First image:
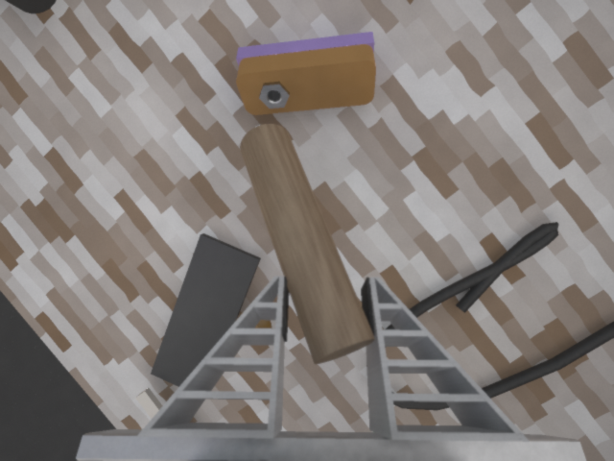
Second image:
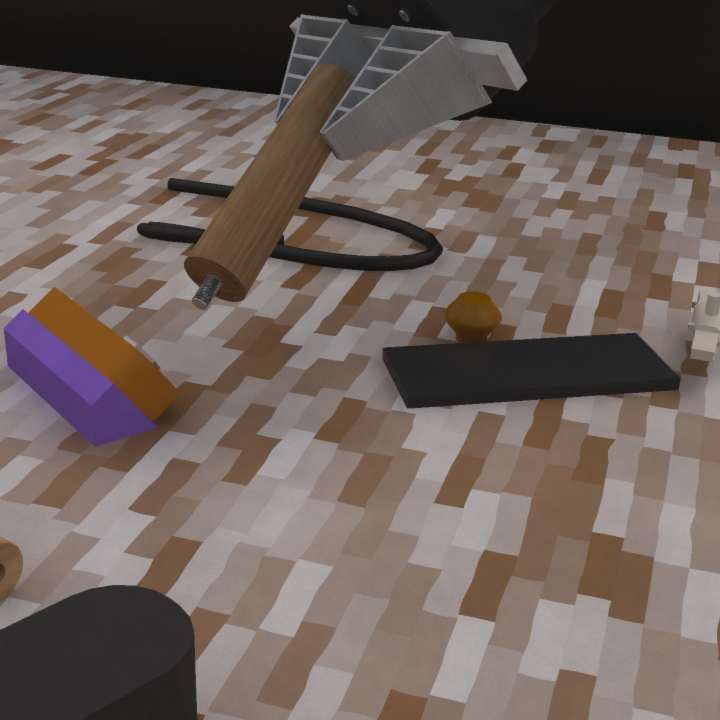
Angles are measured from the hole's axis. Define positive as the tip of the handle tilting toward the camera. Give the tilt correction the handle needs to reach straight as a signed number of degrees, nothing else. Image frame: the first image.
5
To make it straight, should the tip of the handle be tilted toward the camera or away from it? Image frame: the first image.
The tip should be tilted 5° toward the camera.
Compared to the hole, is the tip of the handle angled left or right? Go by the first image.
Left.
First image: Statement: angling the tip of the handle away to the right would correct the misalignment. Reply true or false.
true
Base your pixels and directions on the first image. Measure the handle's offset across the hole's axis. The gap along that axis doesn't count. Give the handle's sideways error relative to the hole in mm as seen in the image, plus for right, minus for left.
-5 mm
